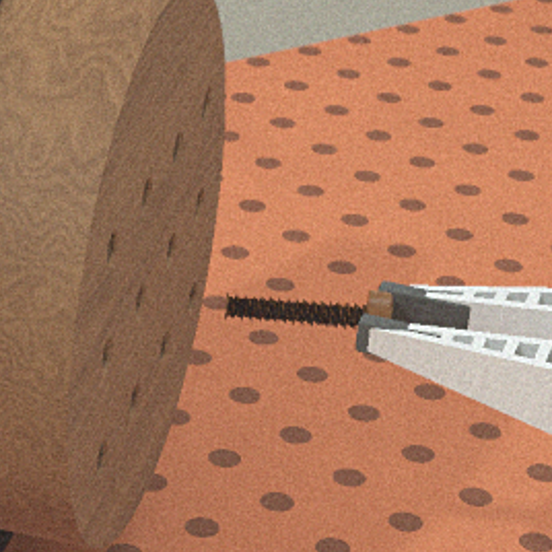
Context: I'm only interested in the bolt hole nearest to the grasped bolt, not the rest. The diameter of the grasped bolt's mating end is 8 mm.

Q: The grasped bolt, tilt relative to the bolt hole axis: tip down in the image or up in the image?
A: down

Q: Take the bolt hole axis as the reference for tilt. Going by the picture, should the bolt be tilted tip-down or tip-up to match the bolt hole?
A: tip-up

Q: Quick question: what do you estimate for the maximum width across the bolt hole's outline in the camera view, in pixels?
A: 31

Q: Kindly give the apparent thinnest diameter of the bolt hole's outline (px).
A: 7

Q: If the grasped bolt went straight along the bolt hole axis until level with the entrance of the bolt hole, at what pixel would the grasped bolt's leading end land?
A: (145, 291)

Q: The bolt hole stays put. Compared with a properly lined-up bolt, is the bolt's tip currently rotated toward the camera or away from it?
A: The tip is rotated 10° toward the camera.

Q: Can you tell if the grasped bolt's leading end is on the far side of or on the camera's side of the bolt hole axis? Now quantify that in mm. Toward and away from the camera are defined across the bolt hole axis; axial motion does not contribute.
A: Can't tell exactly from this view: somewhere between 1 mm to the far side and 13 mm to the far side. I'd look again from closer, or from another side.

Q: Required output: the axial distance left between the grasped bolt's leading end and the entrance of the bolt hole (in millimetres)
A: 23

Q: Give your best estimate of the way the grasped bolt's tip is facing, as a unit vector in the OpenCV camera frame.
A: [-1.00, -0.08, 0.03]

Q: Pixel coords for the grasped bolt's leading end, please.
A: (225, 306)

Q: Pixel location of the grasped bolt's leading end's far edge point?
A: (225, 306)

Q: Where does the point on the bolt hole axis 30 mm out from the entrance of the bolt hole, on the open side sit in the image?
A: (243, 320)

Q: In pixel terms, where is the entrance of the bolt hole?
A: (140, 301)

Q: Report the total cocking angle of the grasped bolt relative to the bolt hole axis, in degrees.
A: 12
